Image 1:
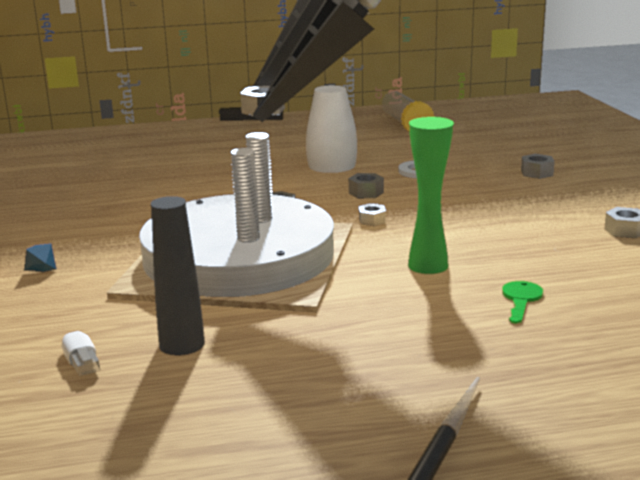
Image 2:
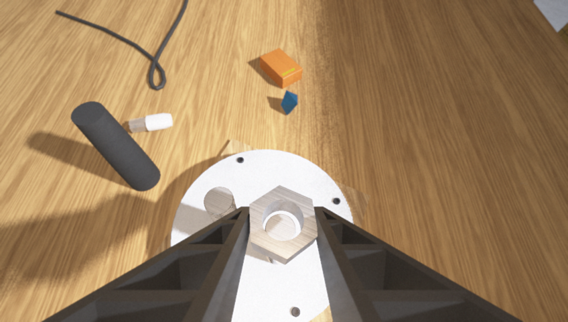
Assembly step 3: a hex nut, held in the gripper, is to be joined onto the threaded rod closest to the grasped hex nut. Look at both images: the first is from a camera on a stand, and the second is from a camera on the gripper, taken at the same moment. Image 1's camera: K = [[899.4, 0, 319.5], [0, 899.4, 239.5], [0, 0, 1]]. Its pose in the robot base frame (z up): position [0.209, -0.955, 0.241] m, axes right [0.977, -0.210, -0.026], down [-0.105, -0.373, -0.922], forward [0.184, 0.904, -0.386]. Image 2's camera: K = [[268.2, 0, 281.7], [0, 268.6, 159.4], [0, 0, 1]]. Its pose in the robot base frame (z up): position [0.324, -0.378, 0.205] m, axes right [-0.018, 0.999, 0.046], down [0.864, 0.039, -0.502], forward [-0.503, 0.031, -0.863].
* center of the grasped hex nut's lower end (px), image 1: (263, 111)
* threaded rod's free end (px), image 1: (257, 135)
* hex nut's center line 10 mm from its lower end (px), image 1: (262, 96)
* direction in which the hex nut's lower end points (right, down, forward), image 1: [0.03, 0.92, 0.39]
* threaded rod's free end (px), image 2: (280, 228)
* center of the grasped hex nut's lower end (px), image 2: (281, 229)
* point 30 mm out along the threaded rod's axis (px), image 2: (283, 207)
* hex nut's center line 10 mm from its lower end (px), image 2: (282, 222)
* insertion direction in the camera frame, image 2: [-0.05, 0.50, 0.86]
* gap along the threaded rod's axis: 16.7 mm
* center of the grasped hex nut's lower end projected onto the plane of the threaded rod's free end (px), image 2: (279, 238)
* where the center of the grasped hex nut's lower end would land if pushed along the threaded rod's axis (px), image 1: (264, 135)
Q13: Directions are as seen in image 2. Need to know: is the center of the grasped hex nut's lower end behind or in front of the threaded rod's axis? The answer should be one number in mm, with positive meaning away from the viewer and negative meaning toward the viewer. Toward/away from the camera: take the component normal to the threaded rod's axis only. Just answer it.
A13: -5.1
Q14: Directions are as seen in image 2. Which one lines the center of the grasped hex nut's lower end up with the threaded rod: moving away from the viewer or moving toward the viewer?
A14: away
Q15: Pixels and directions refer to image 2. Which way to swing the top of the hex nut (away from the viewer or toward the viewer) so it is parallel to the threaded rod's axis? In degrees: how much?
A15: 0°
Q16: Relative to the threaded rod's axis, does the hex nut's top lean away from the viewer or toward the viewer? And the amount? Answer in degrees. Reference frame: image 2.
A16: 0°
